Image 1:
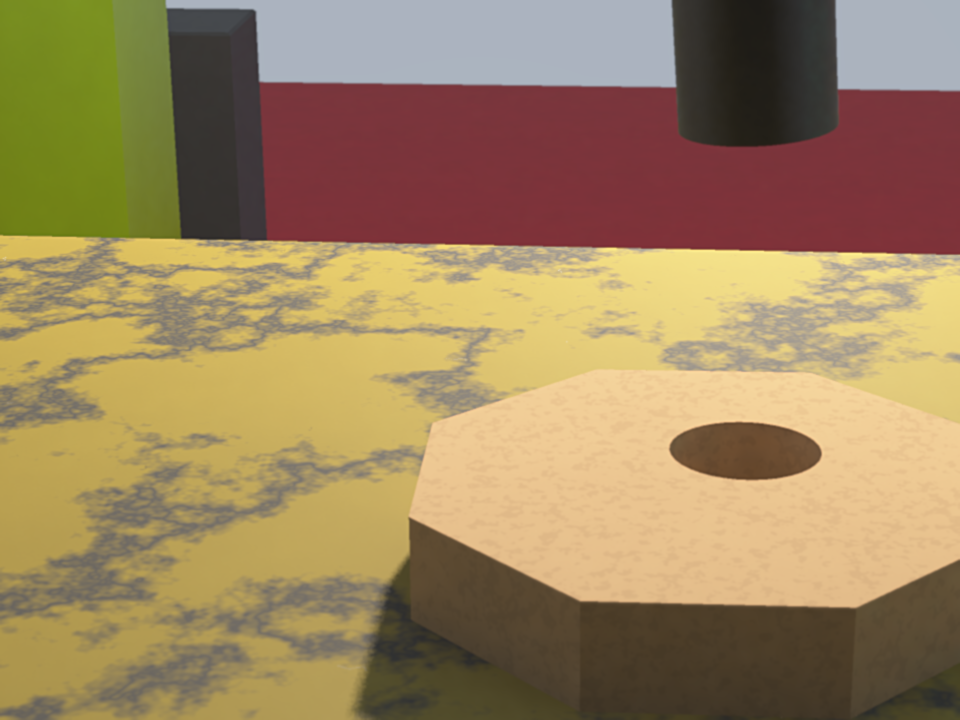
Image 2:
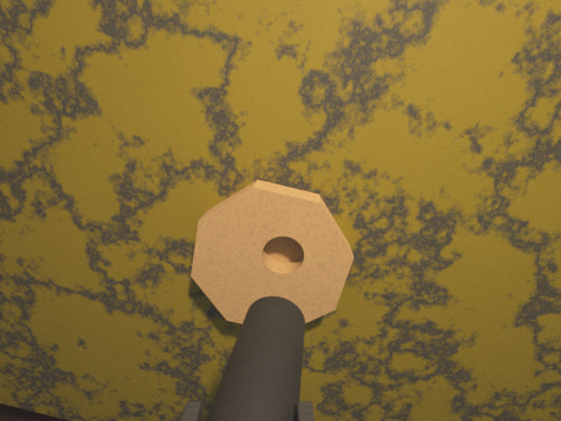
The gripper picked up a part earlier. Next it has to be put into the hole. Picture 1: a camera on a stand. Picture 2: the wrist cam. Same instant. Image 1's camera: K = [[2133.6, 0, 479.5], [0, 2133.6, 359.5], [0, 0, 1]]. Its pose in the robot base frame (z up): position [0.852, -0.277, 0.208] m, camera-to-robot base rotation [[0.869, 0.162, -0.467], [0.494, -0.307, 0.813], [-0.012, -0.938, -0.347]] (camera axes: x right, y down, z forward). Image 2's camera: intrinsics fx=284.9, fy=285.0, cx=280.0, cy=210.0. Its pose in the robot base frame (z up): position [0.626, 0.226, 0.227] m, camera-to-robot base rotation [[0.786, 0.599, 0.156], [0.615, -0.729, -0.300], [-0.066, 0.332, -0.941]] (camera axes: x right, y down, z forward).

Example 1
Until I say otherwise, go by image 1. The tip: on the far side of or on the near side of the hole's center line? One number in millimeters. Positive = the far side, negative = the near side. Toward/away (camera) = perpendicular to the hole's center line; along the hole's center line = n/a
-1.5
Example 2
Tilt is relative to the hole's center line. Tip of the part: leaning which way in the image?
Right
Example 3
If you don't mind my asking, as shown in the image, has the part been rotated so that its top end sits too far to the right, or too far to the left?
Its top end sits 4° too far to the left.
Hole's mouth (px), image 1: (745, 450)
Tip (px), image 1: (758, 126)
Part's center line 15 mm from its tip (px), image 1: (755, 56)
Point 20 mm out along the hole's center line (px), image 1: (748, 366)
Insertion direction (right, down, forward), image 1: [0.01, 0.94, 0.35]
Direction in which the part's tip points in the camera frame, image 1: [0.08, 0.94, 0.34]
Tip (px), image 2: (275, 321)
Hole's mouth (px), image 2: (283, 255)
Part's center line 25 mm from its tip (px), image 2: (267, 357)
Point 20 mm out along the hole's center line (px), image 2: (281, 268)
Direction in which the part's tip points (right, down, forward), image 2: [0.14, -0.31, 0.94]
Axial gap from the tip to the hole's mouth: 74.3 mm
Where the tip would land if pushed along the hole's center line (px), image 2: (283, 257)
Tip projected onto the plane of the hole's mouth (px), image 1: (746, 452)
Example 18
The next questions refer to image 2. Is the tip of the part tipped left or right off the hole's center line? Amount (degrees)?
Right, 4 deg
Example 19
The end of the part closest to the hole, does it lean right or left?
It leans right.
